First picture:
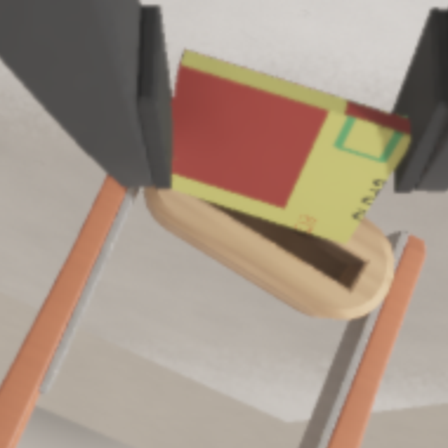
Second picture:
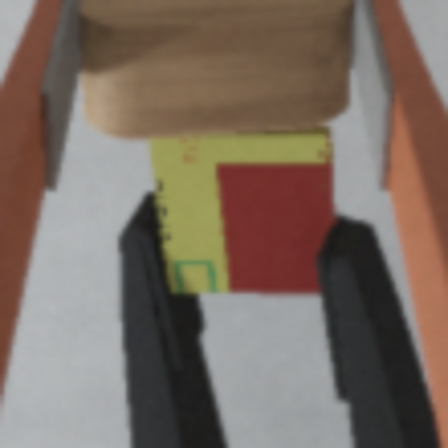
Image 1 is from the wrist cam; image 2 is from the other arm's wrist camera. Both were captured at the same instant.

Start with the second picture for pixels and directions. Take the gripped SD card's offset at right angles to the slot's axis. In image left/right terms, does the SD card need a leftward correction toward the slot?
Yes
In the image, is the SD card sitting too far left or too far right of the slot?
Right
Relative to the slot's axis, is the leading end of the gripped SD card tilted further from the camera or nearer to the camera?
Nearer
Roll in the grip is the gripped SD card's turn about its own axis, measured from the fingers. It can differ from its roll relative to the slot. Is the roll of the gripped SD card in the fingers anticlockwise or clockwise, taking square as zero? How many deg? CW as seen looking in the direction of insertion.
15 degrees clockwise
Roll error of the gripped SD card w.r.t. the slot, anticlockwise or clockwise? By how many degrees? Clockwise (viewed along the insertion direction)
13 degrees anticlockwise
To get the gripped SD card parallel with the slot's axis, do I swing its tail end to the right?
No
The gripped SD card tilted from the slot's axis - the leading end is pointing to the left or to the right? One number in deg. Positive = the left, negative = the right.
4
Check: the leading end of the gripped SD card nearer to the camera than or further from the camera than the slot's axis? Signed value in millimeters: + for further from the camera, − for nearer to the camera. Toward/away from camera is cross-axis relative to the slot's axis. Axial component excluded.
1
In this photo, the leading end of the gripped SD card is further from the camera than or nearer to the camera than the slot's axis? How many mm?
1 mm further
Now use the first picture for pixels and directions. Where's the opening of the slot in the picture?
(268, 220)
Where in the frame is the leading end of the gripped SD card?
(253, 207)
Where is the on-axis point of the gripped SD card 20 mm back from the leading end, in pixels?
(278, 141)
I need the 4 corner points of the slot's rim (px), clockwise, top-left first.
(187, 152), (366, 261), (350, 290), (170, 179)
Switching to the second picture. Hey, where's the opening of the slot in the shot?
(219, 114)
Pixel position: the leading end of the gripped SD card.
(239, 130)
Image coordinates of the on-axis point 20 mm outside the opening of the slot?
(219, 246)
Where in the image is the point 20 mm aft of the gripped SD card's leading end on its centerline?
(248, 233)
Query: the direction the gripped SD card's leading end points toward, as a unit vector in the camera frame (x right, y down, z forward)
[-0.08, -0.78, -0.62]
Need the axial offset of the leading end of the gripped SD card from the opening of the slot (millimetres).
3
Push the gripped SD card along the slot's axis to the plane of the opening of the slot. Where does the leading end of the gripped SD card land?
(239, 112)
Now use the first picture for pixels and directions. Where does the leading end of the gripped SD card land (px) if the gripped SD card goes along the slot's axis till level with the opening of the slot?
(251, 208)
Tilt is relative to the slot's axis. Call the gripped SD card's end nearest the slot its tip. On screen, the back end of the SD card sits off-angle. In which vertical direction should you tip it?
Down
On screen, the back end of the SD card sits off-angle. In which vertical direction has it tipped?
Up
